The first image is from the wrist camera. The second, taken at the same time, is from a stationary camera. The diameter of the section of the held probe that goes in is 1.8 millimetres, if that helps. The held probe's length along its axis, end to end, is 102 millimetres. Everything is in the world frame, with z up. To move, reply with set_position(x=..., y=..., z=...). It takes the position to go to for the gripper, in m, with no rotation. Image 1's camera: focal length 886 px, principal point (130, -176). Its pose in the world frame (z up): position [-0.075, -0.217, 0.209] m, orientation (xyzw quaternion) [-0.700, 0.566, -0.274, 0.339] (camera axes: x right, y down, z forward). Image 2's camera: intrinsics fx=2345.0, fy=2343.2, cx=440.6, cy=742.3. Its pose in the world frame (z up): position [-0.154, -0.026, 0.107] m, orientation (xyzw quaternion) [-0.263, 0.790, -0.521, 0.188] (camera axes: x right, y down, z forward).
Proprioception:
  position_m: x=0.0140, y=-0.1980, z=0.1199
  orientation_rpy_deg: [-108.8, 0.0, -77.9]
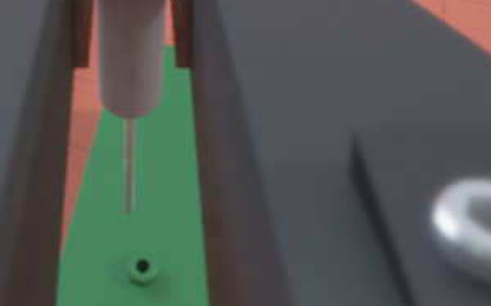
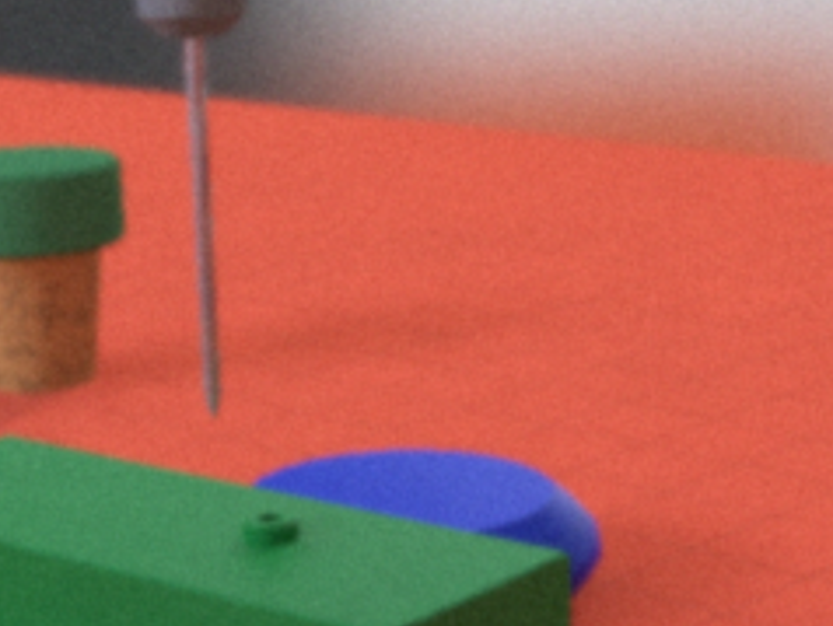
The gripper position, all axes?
x=0.0140, y=-0.1980, z=0.1199
